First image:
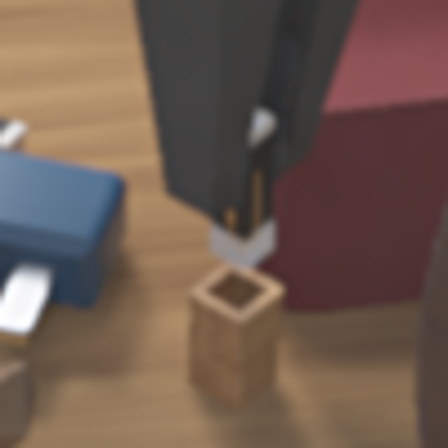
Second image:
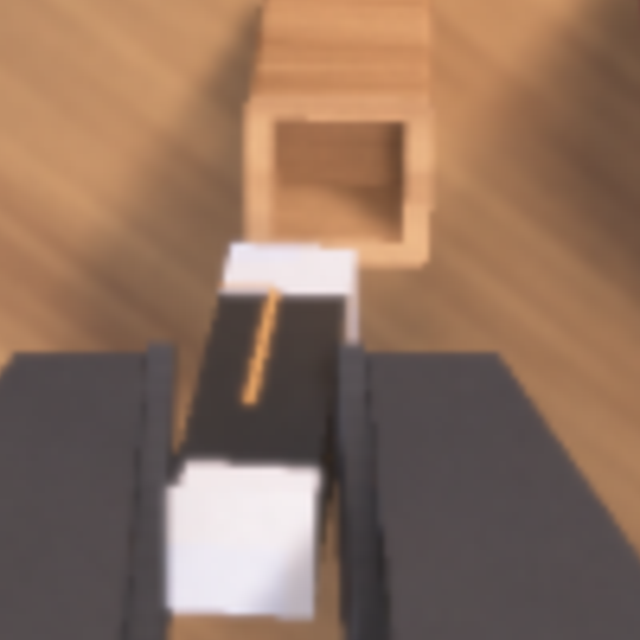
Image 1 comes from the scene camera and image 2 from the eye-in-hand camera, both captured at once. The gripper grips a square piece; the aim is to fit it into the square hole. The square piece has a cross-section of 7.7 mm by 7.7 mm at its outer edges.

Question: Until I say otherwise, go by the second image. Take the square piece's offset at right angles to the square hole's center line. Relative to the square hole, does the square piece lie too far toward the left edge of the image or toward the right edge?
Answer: It lies too far toward the left edge.
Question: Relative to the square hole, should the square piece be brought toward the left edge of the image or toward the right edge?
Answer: It should be brought toward the right edge.
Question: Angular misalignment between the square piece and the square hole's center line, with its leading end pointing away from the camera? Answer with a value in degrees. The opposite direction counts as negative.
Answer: 1
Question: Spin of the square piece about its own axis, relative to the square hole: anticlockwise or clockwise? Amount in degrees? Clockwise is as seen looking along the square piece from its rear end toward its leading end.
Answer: 0°
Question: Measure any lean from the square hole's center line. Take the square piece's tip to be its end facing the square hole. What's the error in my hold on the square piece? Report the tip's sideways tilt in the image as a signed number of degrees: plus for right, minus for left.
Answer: 3°
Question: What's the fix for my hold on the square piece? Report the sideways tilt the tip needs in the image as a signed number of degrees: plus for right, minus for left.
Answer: -3°
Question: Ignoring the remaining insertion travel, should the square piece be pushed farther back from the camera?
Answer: No.
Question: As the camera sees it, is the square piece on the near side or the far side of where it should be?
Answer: the far side
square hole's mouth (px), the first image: (236, 290)
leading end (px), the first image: (242, 250)
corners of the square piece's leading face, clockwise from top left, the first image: (211, 252), (238, 229), (272, 248), (245, 271)
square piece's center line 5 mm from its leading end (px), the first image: (241, 228)
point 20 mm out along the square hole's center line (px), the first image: (240, 202)
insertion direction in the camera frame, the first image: [-0.02, 0.88, 0.48]
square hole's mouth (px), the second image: (339, 181)
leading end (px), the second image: (293, 301)
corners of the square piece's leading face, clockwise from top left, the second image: (232, 243), (355, 249), (353, 359), (233, 352)
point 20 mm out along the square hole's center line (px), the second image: (331, 322)
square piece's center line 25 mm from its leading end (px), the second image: (251, 507)
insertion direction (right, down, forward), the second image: [0.05, -0.47, 0.88]
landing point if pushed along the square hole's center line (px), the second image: (300, 217)
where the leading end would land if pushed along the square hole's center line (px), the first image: (239, 304)
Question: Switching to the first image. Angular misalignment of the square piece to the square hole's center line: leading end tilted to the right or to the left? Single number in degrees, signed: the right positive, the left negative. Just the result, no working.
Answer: 2
